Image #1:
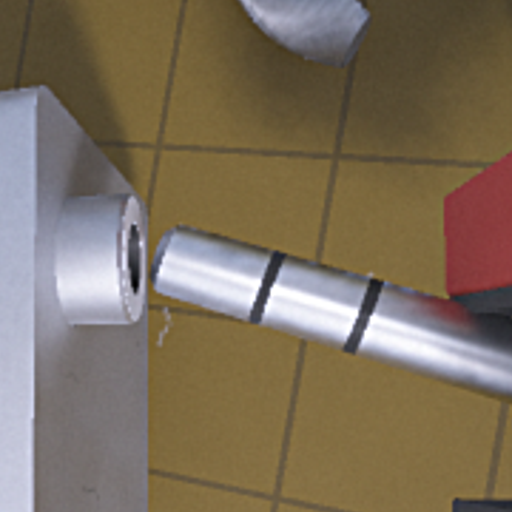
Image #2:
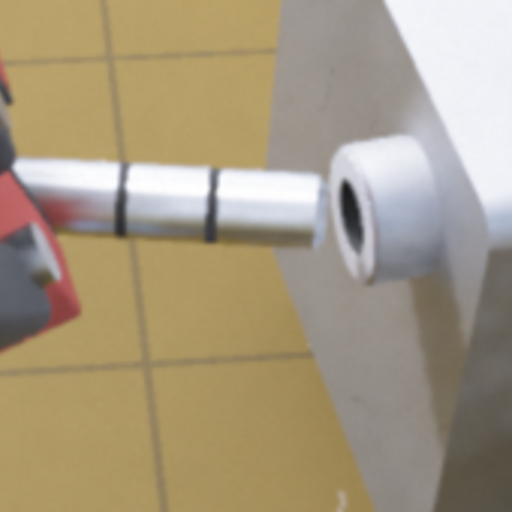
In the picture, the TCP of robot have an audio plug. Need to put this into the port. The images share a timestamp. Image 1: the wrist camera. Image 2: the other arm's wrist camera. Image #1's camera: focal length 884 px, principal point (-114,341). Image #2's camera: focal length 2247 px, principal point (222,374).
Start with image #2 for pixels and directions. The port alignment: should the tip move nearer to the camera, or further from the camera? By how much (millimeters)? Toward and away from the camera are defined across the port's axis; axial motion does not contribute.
1 mm further
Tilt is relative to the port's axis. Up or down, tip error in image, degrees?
Down 13.9°
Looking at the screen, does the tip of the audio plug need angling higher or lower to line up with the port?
Higher
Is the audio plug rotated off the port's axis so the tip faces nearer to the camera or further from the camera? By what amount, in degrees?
14.6° nearer
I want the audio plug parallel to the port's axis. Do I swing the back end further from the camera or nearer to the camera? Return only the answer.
Nearer
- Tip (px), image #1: (158,255)
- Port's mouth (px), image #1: (134,258)
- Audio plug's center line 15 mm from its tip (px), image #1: (336,308)
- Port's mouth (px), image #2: (351,216)
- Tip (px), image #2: (326,212)
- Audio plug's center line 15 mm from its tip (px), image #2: (148,202)
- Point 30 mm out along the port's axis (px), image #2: (3,281)
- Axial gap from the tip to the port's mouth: 2 mm
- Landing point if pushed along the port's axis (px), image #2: (353,207)
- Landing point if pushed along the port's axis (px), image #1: (132,256)
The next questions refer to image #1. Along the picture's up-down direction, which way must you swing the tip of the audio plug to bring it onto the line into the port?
Downward
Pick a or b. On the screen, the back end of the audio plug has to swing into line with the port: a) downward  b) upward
b
